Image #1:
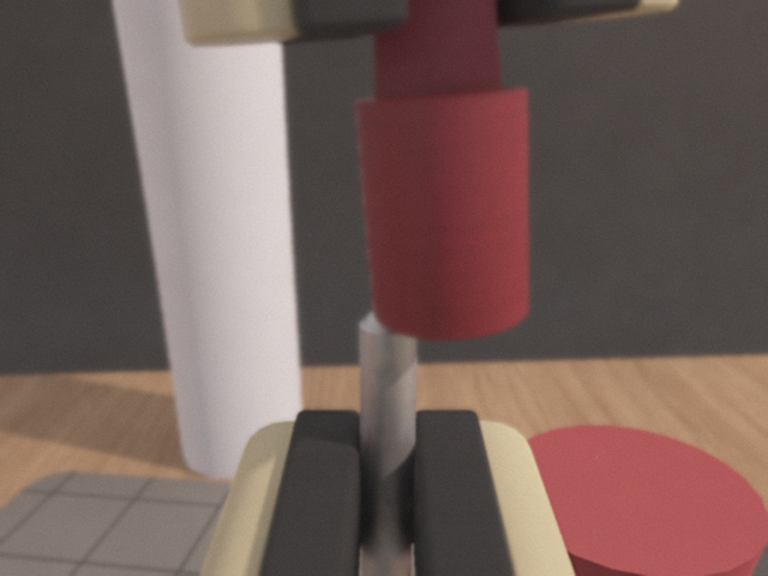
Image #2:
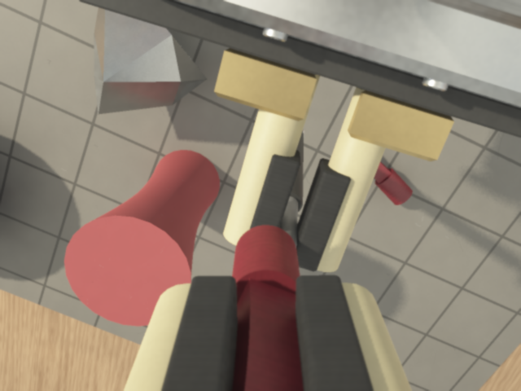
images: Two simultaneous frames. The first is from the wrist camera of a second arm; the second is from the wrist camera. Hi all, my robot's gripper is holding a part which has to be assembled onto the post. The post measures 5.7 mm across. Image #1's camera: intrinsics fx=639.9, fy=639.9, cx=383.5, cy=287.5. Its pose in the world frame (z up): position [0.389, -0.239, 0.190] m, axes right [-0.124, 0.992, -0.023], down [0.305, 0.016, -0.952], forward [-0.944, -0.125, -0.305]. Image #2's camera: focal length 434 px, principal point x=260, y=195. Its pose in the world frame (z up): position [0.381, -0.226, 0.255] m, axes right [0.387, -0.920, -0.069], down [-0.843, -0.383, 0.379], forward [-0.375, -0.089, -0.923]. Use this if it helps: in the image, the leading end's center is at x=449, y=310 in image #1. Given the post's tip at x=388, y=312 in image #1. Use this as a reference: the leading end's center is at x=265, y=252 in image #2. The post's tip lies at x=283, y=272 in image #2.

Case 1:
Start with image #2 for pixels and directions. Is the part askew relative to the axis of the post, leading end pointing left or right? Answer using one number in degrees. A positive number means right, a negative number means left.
-5.0

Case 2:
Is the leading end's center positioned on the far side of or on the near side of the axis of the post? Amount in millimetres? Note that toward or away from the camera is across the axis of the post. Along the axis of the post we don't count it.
5.8 mm to the near side

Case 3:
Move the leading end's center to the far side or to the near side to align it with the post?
far side

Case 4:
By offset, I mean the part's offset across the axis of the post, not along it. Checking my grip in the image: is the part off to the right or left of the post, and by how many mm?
Left, 4.4 mm
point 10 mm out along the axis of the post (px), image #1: x=389, y=211
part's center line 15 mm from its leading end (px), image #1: x=441, y=138
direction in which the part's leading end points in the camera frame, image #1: [0.08, 0.94, 0.33]
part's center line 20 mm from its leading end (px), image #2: x=266, y=307
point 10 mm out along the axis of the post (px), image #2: x=280, y=297
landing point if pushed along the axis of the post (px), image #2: x=266, y=247
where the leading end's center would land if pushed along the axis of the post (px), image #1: x=449, y=332

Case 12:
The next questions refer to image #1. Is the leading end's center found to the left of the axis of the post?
no

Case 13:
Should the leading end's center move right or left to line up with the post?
left
